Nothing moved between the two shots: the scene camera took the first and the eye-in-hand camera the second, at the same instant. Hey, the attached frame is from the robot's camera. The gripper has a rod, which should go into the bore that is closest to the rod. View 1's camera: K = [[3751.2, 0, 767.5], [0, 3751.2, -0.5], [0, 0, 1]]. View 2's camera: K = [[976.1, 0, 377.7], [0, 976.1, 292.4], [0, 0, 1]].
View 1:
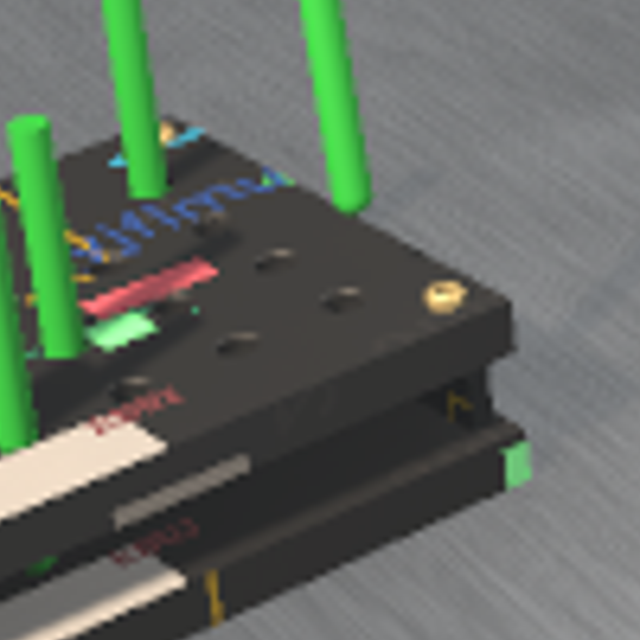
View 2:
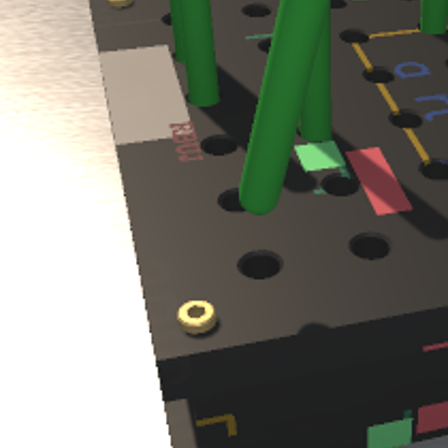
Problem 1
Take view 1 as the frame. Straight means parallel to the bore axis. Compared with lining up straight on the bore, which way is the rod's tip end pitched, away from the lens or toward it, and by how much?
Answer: Toward the lens, 14°
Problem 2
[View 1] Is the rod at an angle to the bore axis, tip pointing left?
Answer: no
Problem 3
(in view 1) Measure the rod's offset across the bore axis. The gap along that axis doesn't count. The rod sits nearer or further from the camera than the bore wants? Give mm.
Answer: Further, 0.9 mm.
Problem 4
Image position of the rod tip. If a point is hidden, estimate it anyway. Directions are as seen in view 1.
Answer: (355,214)
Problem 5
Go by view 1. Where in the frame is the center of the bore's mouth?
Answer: (342,300)
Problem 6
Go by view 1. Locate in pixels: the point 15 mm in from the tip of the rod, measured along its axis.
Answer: (335,90)
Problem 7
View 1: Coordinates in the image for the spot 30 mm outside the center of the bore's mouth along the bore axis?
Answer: (313,70)
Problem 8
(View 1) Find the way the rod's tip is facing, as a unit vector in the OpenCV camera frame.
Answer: [0.14, 0.98, 0.17]
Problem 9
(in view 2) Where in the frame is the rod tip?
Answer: (255,210)
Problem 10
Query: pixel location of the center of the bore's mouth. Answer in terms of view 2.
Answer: (260,264)
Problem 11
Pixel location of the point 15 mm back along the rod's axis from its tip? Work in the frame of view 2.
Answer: (280,103)
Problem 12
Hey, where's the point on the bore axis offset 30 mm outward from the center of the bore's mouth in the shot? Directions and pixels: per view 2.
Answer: (244,46)
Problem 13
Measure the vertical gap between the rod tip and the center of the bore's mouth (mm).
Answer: 10.5
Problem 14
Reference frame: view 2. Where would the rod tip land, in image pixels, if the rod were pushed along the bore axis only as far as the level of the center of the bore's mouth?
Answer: (260,278)
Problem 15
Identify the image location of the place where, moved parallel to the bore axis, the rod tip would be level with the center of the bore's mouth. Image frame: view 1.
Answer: (365,293)
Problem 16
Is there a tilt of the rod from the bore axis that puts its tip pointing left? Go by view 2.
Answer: yes
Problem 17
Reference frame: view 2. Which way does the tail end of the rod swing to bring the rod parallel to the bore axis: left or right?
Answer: left
